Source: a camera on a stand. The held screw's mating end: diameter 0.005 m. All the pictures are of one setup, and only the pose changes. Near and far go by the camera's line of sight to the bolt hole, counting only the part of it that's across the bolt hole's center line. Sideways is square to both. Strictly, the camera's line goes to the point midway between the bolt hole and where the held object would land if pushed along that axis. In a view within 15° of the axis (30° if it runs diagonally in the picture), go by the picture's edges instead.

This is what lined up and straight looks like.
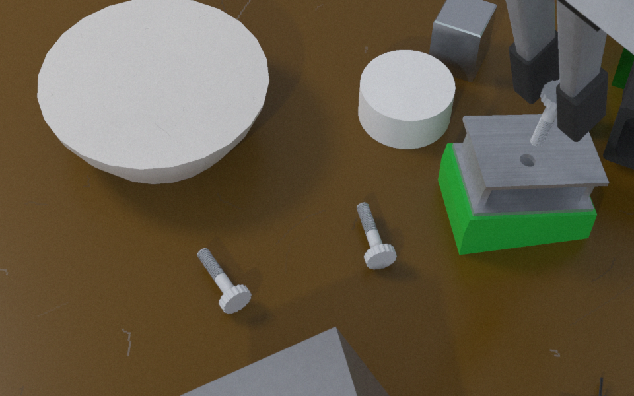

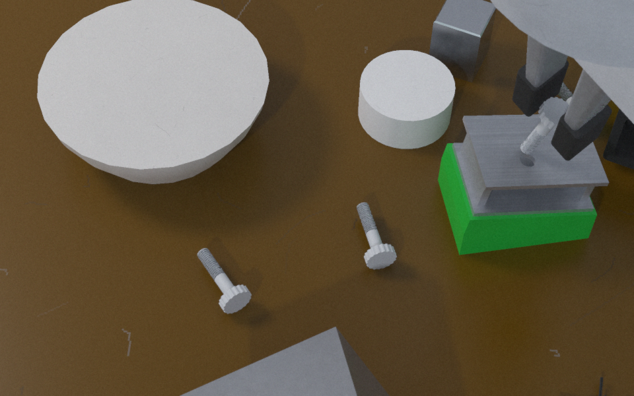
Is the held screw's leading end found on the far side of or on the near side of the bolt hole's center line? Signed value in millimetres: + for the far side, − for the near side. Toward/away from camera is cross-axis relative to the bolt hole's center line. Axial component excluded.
3.3
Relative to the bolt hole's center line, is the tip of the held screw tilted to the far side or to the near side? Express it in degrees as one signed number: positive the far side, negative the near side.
5
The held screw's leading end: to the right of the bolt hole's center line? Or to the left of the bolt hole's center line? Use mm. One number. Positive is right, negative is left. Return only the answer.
-2.3
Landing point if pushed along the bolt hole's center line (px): (524, 151)

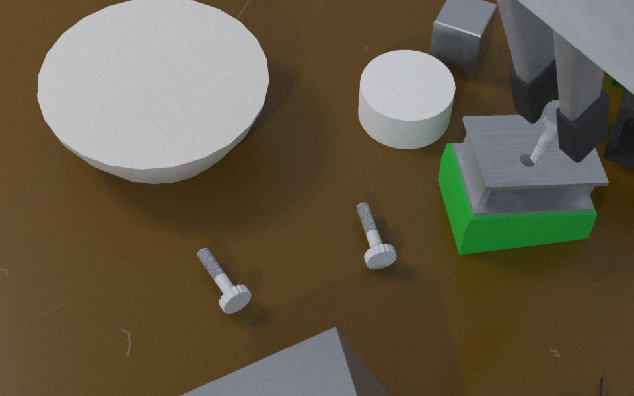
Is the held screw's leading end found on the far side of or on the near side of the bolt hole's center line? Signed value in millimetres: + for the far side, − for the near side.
-7.0
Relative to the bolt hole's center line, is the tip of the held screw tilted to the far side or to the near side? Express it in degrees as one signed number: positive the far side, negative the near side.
3
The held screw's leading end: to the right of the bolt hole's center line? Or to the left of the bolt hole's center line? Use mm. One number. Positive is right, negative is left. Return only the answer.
2.7
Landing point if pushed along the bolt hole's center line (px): (528, 175)

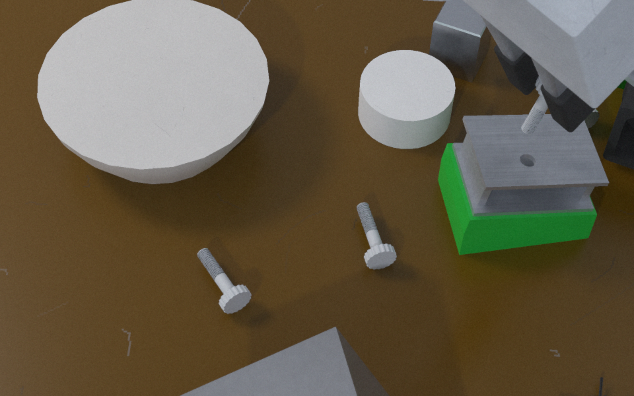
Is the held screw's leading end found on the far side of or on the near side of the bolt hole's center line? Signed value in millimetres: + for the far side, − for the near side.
3.4
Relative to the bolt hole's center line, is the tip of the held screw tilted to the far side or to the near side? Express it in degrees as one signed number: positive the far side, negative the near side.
0
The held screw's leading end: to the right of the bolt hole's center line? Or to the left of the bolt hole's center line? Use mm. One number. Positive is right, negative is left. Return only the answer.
-4.9
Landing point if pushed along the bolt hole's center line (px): (518, 148)

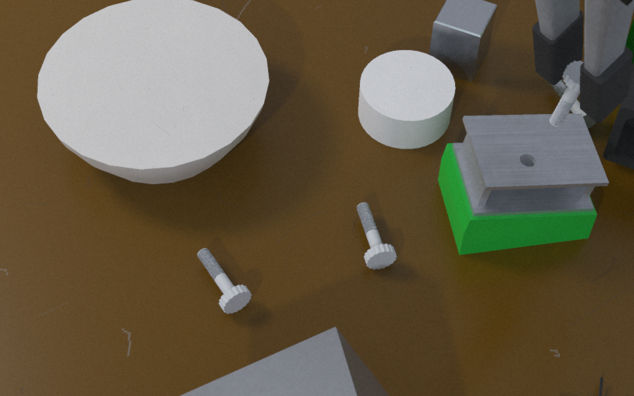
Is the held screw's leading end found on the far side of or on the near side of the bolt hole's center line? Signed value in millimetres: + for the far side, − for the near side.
7.1
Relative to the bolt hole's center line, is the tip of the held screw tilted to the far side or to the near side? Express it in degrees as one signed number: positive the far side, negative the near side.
1
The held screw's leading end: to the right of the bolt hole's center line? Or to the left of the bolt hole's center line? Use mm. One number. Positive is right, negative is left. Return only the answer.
3.0
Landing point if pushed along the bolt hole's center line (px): (541, 151)

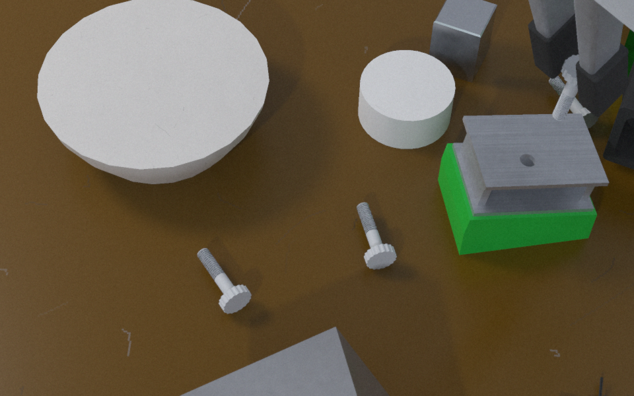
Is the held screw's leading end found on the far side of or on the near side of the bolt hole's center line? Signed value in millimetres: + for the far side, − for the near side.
10.3
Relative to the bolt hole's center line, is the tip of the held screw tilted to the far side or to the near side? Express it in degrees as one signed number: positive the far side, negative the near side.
3
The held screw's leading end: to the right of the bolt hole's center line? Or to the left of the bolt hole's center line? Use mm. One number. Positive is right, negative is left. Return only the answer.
3.0
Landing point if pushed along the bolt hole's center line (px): (543, 145)
